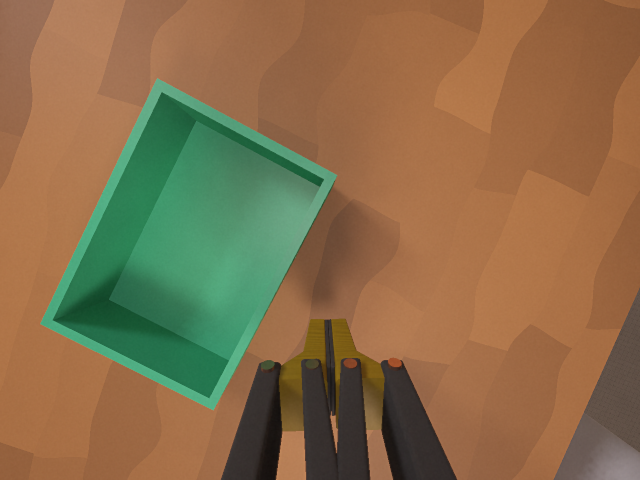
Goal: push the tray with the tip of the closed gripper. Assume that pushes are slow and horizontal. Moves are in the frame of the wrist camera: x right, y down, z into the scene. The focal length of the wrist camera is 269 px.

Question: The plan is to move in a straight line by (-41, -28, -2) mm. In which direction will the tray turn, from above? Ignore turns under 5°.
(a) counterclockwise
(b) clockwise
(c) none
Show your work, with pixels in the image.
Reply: The push goes from (328, 339) to (239, 281).
In the image, it goes mostly left.
The center of mass is at (207, 246). Projected to the push's height, it's at (197, 248).
The push's line passes through the center of mass.
Pushing left, through the center of mass, slides it with almost no turn.
Answer: c
